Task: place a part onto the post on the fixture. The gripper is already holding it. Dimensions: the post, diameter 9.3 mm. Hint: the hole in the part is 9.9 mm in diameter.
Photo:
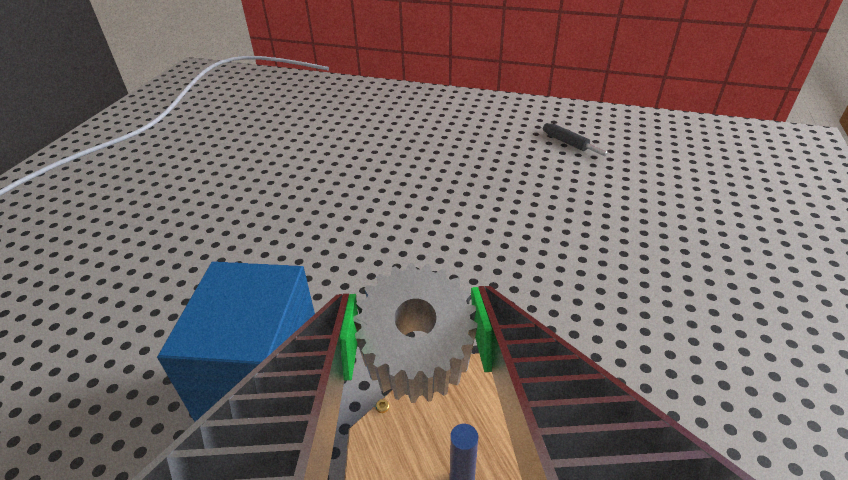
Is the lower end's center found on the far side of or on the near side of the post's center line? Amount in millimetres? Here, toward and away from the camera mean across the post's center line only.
near side, 1.3 mm
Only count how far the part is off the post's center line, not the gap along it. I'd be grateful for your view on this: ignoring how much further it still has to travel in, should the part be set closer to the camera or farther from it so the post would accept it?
farther
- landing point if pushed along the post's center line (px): (421, 439)
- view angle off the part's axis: 19 deg
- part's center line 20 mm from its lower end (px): (415, 320)
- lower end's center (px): (417, 348)
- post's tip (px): (464, 436)
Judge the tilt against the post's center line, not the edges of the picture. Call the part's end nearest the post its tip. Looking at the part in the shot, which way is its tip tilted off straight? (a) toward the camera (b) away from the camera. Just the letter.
b
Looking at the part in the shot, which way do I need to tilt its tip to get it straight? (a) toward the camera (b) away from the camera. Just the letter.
a
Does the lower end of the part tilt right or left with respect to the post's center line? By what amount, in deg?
left, 1 deg
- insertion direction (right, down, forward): [0.02, 0.75, 0.66]
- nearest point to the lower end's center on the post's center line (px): (469, 344)
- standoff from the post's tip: 48.7 mm
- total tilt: 18 deg
